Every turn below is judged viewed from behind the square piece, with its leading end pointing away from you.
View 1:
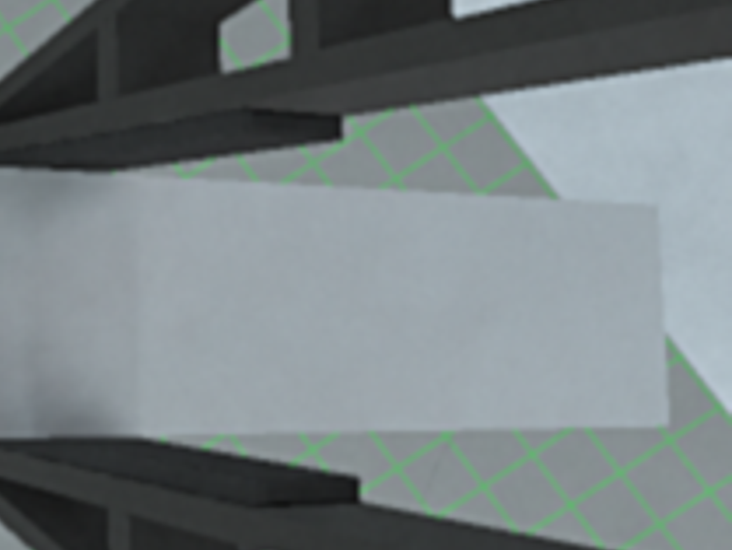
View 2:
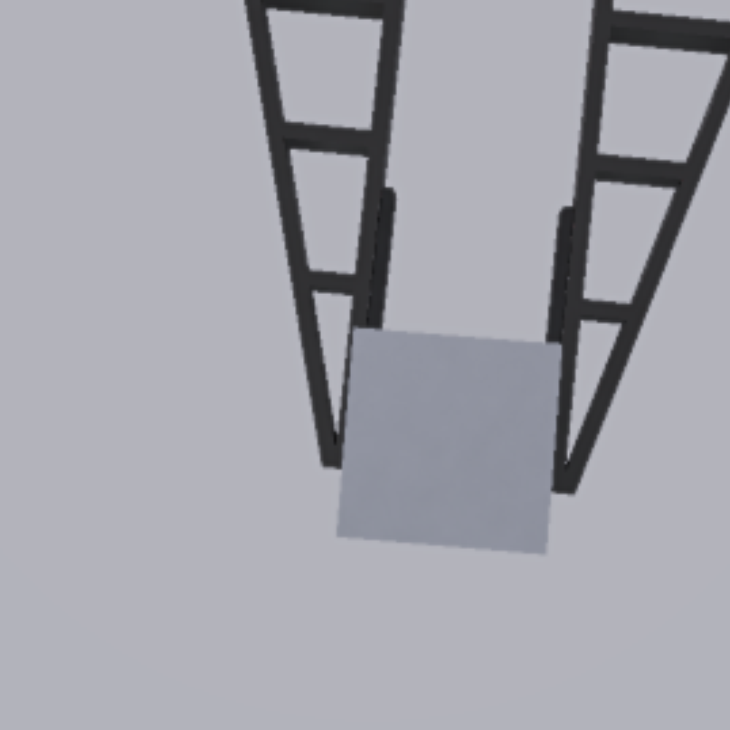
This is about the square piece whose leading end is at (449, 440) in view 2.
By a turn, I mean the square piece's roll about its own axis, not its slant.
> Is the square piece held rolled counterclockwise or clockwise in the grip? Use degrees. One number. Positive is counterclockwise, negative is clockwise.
-2
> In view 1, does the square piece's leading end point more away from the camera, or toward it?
Away
